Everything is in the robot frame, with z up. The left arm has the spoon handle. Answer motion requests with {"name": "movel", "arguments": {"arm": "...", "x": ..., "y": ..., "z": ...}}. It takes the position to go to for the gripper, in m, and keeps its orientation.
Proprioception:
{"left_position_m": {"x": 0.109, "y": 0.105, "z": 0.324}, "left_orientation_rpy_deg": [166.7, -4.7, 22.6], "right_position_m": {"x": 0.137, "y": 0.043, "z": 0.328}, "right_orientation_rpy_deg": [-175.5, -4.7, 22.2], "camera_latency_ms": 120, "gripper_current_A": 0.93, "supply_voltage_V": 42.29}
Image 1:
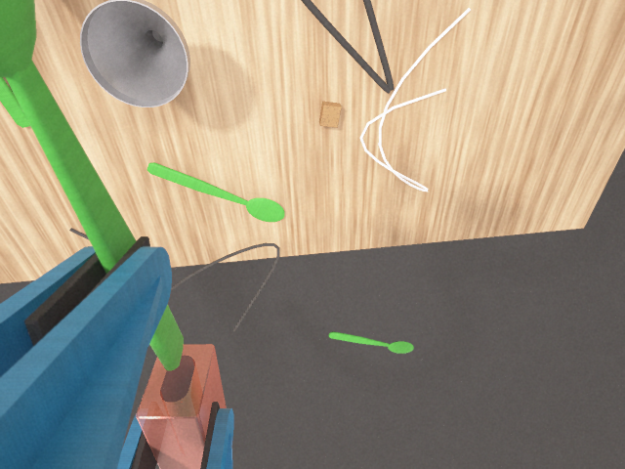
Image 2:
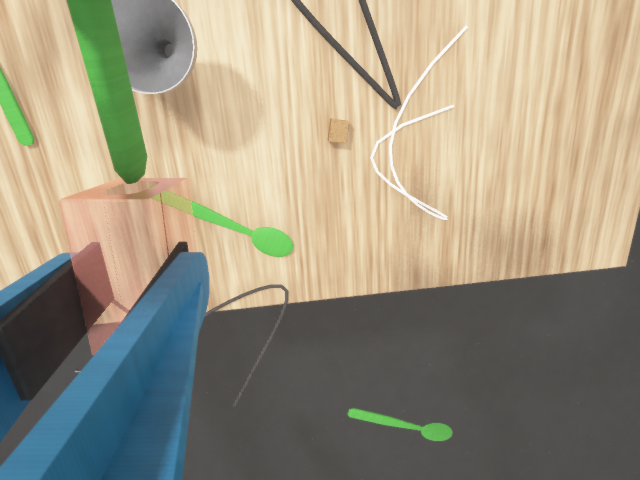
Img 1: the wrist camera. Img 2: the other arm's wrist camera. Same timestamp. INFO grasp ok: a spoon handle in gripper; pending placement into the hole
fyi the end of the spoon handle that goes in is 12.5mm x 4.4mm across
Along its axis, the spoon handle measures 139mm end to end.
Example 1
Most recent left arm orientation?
[166.7, -4.7, 22.6]
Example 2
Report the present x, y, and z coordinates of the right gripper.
{"x": 0.137, "y": 0.043, "z": 0.328}
